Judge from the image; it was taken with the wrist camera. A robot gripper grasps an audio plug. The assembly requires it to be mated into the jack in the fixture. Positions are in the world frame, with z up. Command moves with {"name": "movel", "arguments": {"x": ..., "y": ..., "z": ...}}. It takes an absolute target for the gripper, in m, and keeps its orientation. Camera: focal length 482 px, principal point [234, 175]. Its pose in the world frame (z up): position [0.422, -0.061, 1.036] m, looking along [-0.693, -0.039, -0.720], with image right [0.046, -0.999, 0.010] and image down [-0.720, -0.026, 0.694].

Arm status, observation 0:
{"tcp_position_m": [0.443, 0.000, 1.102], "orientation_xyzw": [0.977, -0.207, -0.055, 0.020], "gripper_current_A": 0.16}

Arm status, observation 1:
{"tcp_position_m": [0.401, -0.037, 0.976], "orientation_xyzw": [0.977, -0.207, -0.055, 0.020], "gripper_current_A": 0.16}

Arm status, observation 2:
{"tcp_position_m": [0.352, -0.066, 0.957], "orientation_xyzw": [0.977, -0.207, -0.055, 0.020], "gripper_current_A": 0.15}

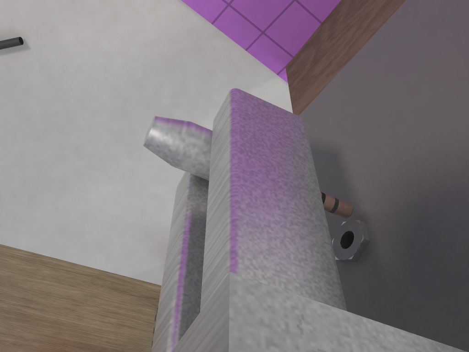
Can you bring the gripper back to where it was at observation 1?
{"name": "movel", "arguments": {"x": 0.401, "y": -0.037, "z": 0.976}}
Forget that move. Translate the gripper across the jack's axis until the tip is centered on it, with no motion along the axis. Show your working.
Now at [0.352, -0.066, 0.957]
Move by [-0.002, 0.001, 0.006]
x: 0.352 - 0.002 = 0.350
y: -0.066 + 0.001 = -0.065
z: 0.957 + 0.006 = 0.963
Answer: {"name": "movel", "arguments": {"x": 0.350, "y": -0.065, "z": 0.963}}
